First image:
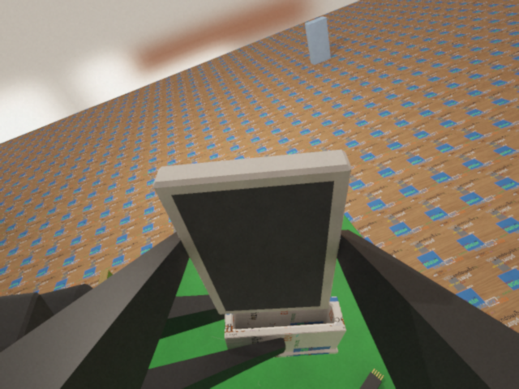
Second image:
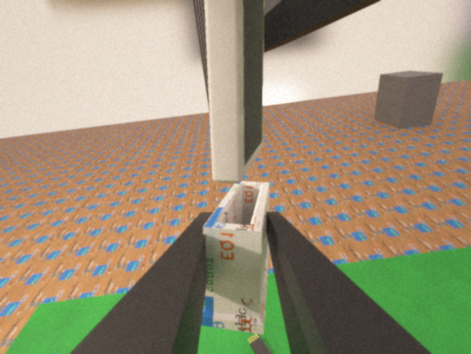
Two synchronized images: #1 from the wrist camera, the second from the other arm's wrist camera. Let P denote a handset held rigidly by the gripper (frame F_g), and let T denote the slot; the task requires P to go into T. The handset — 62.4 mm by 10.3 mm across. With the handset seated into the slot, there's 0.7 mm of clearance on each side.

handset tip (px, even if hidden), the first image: [272, 303]
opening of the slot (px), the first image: [283, 316]
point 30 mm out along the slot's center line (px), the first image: [286, 294]
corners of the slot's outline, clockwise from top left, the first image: [232, 309], [331, 303], [336, 322], [232, 329]
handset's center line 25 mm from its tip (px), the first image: [269, 282]
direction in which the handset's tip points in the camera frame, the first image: [0.11, 0.71, 0.69]
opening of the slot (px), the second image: [245, 198]
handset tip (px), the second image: [243, 161]
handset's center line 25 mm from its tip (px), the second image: [243, 104]
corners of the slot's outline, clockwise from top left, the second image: [242, 183], [261, 183], [249, 224], [218, 221]
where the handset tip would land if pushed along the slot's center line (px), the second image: [243, 202]
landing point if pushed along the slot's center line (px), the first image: [271, 316]
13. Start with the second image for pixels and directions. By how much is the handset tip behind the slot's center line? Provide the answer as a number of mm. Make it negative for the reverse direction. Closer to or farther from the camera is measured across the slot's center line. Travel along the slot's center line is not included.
-7.3
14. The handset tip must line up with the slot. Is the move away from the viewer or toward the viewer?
away
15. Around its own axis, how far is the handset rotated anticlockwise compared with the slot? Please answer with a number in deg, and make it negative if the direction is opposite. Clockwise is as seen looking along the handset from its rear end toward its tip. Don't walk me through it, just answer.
-3
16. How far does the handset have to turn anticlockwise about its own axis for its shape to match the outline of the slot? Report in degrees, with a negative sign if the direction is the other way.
3
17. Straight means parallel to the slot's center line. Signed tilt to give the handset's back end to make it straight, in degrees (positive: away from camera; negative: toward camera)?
+5°
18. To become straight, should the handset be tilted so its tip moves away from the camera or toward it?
It should be tilted so its tip moves toward the camera.
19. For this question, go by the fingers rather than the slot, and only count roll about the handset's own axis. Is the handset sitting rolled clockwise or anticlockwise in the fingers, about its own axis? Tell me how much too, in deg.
0°
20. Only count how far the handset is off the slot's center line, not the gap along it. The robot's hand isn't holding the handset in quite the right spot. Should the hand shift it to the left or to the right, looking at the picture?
It should shift it to the right.
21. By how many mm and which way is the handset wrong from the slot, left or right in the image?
1.0 mm left
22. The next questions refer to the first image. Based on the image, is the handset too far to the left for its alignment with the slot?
Yes
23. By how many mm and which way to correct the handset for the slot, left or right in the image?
7.2 mm right
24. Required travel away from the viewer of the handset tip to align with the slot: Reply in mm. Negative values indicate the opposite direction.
1.5
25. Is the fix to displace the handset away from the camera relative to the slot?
Yes
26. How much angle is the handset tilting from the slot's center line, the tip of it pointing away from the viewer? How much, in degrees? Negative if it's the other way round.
1
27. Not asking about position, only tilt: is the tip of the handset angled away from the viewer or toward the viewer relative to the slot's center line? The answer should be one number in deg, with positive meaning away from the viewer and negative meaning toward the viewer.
1
